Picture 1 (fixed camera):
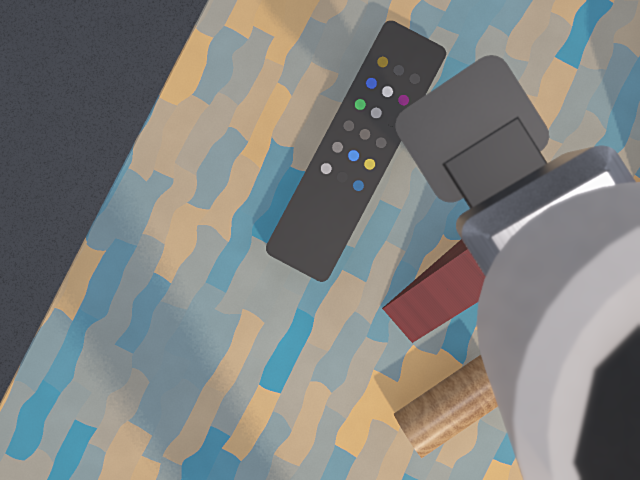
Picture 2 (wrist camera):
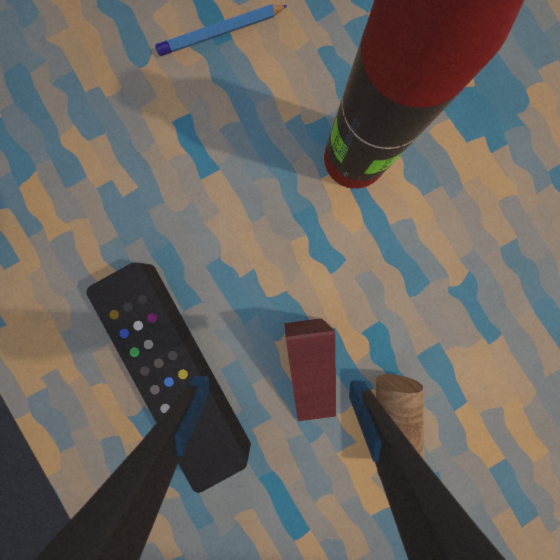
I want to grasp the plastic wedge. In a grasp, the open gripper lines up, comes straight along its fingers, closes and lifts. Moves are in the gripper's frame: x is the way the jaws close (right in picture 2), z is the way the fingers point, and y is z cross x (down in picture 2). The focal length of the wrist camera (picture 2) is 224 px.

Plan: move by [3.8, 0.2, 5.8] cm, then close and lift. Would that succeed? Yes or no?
No
